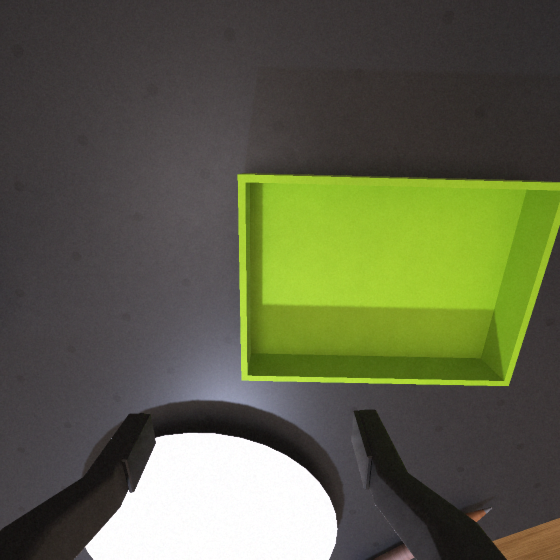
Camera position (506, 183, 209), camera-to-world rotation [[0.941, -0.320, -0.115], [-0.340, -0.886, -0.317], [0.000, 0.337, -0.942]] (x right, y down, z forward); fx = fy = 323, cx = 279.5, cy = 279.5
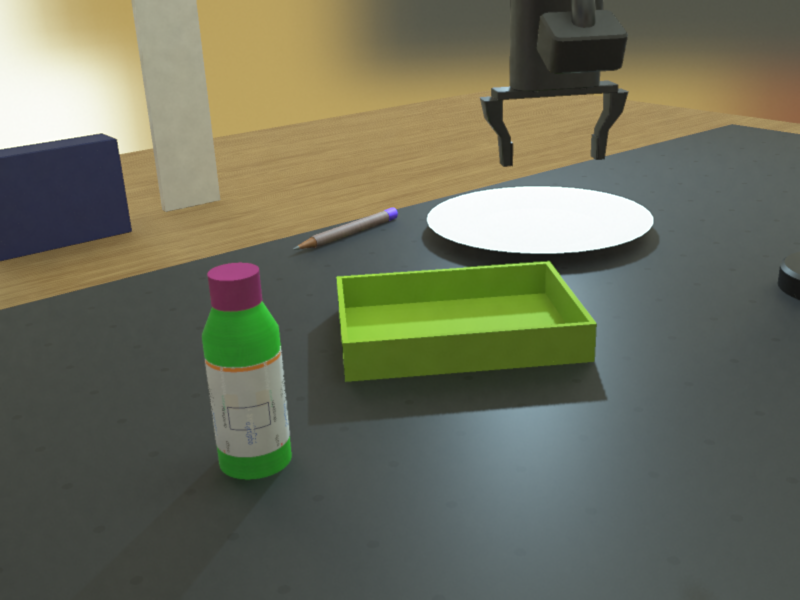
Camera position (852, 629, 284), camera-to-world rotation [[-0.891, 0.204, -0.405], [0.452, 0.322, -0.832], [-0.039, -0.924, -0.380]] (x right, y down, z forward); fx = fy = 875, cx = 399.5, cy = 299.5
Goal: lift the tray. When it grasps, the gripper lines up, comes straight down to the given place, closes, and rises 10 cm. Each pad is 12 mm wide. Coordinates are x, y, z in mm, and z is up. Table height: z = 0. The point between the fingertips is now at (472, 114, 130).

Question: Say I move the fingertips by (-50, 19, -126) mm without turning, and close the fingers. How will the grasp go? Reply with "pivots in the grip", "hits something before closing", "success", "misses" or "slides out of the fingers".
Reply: hits something before closing

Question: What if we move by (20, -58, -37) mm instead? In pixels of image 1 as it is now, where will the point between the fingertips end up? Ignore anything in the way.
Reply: (343, 445)

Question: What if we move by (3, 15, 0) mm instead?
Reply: (242, 385)

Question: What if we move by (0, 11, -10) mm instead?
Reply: (243, 378)

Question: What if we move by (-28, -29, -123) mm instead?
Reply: (244, 334)

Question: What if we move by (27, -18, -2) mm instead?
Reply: (351, 439)

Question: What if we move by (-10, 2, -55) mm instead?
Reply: (241, 339)

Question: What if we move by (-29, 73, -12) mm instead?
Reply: (67, 231)

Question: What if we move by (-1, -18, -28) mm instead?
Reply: (272, 407)
